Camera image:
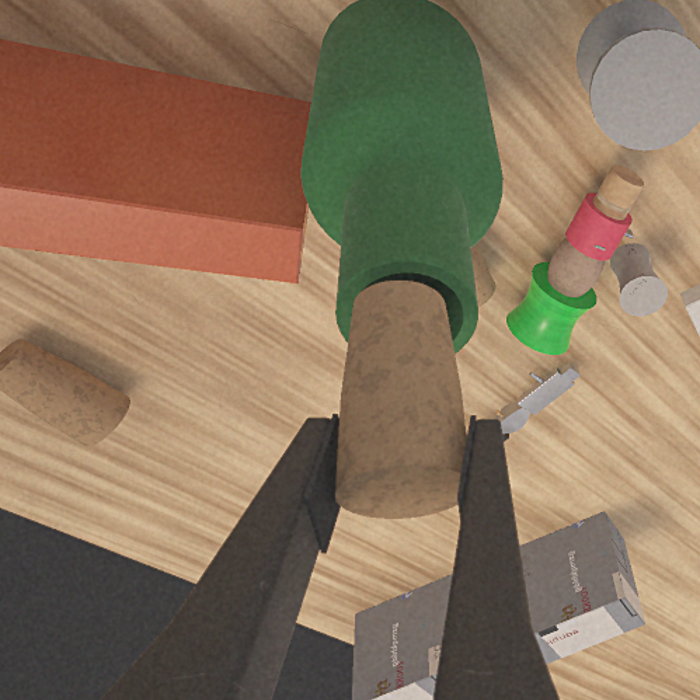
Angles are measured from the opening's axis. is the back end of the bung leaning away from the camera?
yes

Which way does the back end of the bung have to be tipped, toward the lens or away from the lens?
Toward the lens

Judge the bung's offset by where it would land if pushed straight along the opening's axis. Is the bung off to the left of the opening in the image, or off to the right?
It's off to the left.

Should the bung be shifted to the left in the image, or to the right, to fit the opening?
It should be shifted to the right.

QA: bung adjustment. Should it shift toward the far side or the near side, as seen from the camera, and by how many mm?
Far side, 6 mm

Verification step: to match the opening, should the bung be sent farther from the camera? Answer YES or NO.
YES
